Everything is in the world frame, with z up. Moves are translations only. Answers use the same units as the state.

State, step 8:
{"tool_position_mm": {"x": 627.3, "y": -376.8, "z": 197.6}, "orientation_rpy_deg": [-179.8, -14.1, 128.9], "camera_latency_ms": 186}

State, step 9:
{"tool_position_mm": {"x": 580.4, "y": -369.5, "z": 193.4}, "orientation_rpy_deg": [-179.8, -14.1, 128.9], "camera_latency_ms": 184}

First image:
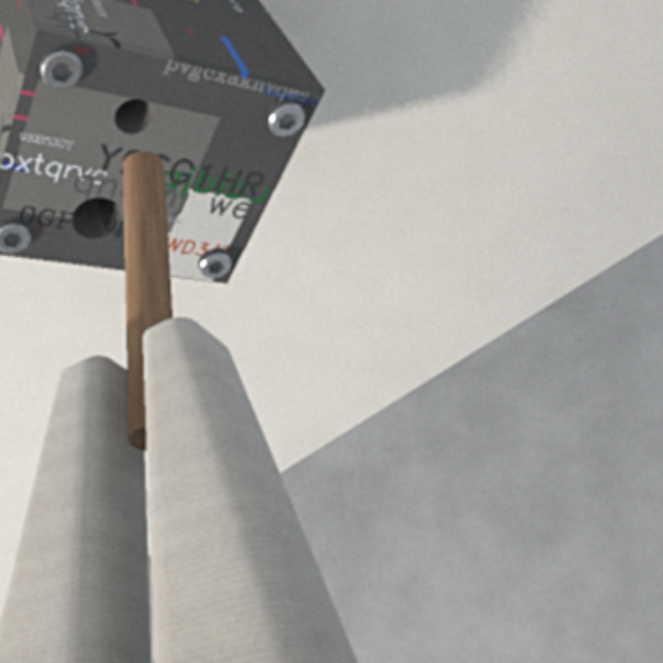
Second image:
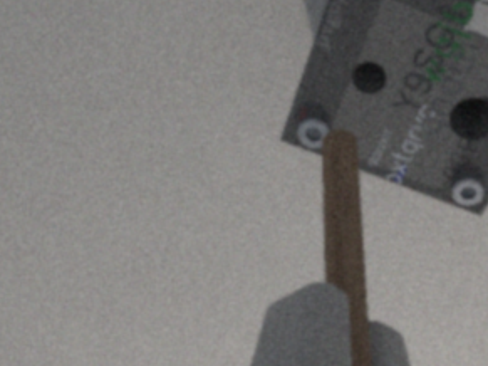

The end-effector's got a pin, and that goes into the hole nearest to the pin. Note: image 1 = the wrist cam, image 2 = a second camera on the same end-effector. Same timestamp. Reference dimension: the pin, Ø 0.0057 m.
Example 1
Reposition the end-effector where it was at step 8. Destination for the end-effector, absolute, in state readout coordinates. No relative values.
{"x": 627.3, "y": -376.8, "z": 197.6}
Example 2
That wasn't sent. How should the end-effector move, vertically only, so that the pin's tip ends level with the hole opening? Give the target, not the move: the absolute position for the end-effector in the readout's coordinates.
{"x": 580.4, "y": -369.5, "z": 175.6}
